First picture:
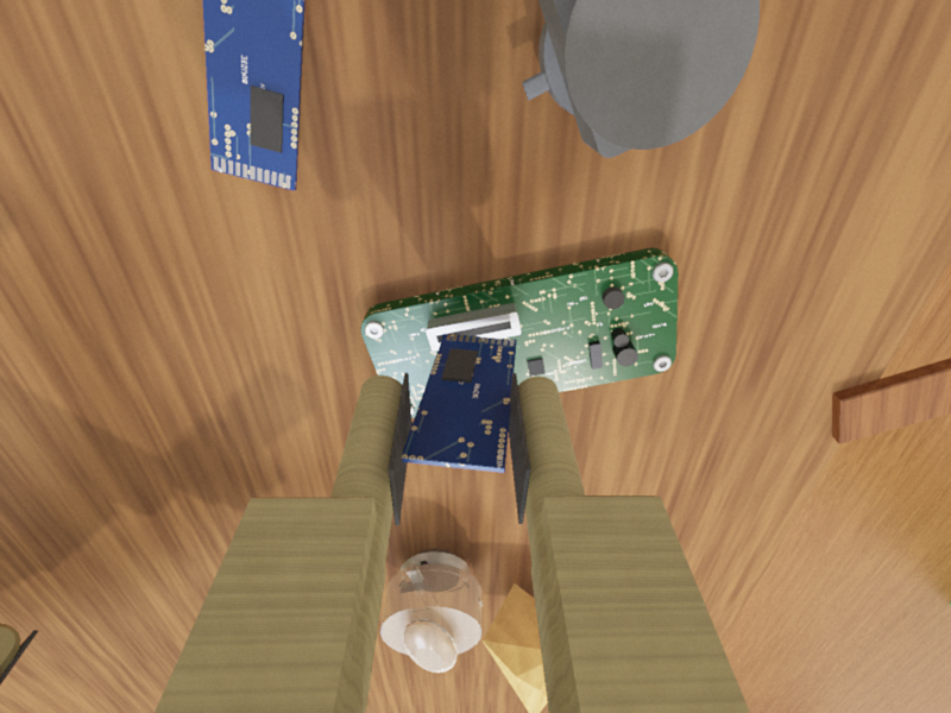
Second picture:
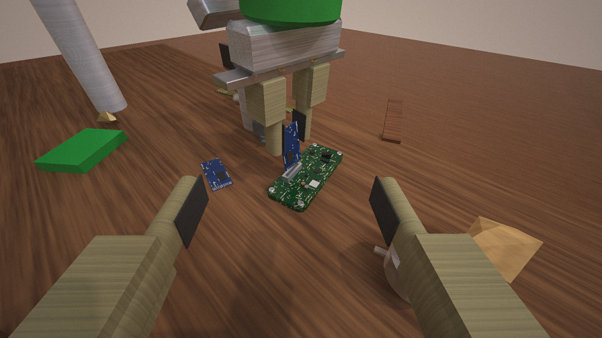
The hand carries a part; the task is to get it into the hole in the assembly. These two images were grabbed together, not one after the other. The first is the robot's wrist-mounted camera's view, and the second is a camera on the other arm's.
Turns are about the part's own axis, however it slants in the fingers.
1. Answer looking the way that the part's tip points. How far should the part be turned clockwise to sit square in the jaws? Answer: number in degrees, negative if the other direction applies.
0.1

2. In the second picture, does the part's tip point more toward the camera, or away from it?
away
